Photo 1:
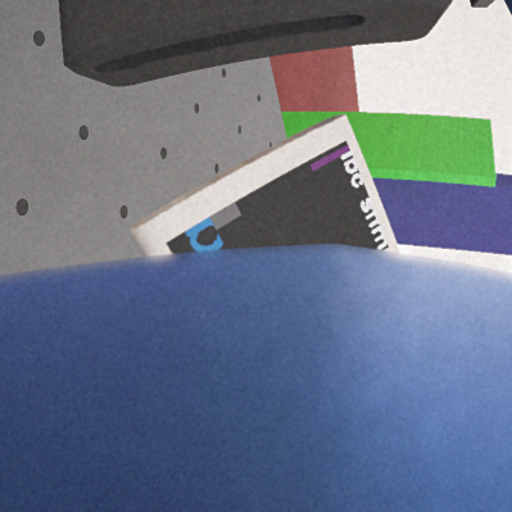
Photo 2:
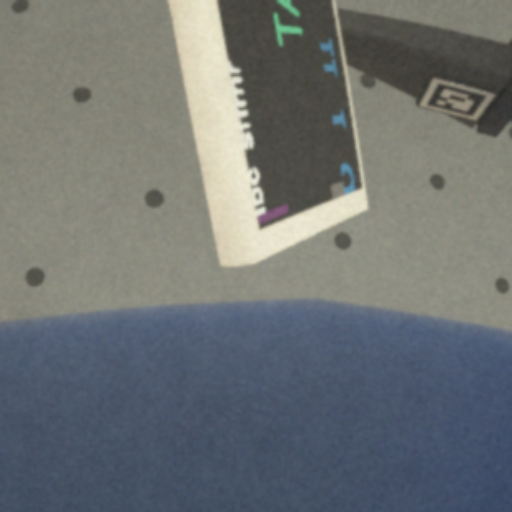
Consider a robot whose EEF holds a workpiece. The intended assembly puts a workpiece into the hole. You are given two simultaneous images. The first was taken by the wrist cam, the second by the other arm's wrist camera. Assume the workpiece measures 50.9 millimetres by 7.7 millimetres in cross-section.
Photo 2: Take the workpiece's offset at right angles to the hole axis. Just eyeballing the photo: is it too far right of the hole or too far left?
It's too far left.
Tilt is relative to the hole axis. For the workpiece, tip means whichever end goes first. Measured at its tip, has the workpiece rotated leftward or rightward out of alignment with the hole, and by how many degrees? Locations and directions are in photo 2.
Rightward, 11.4°
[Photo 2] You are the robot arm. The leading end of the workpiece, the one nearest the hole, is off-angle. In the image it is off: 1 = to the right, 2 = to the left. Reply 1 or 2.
1
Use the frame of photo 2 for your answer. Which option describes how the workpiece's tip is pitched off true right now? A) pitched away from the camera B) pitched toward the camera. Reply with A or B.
A
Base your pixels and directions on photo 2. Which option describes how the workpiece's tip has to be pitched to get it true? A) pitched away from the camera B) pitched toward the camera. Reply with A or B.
B
